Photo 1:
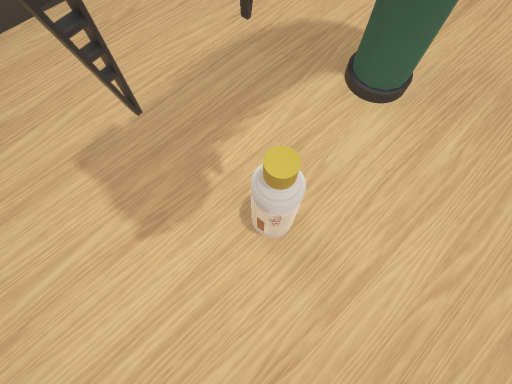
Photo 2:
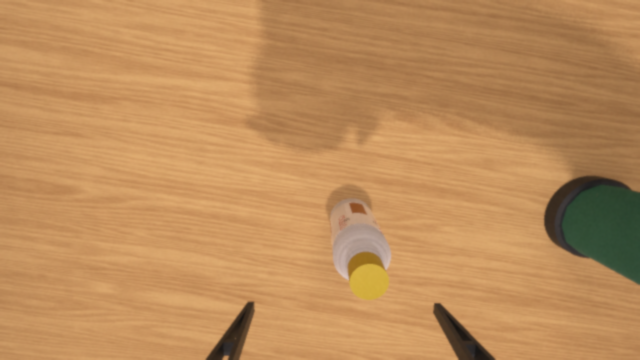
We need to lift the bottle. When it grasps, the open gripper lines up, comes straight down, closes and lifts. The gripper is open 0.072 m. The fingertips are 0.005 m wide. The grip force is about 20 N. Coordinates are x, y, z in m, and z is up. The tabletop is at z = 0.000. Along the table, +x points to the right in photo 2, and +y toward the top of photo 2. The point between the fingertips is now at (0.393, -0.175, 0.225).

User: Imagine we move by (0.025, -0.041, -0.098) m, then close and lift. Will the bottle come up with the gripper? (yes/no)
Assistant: yes

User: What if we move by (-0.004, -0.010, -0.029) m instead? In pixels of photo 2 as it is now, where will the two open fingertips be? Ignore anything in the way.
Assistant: (258, 288) and (403, 290)

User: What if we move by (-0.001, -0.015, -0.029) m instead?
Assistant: (265, 298) and (408, 299)
